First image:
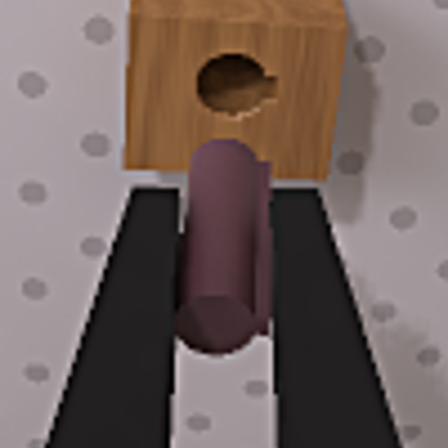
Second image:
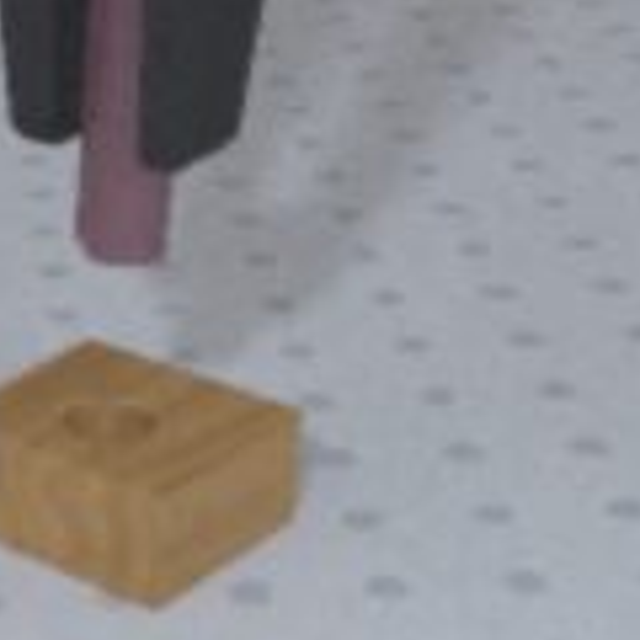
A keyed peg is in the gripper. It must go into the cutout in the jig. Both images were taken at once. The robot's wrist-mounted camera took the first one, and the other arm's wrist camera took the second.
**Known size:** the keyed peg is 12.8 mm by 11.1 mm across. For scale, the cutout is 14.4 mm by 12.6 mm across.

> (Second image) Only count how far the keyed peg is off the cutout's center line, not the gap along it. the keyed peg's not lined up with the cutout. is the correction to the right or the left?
to the left
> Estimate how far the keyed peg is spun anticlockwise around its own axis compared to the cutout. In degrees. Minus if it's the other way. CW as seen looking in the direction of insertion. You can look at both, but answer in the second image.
+4
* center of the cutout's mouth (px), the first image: [232, 86]
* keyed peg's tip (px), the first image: [224, 167]
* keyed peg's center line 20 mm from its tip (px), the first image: [219, 246]
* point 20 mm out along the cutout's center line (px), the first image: [232, 146]
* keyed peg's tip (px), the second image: [124, 251]
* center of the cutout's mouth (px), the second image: [109, 420]
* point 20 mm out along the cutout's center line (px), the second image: [114, 288]
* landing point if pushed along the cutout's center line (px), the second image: [118, 422]
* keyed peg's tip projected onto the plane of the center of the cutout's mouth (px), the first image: [225, 87]
